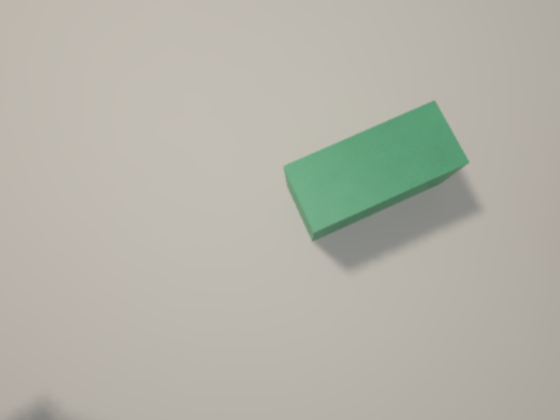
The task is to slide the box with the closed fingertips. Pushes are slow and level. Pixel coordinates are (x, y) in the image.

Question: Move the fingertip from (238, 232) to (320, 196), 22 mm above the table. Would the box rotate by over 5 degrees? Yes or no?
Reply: No
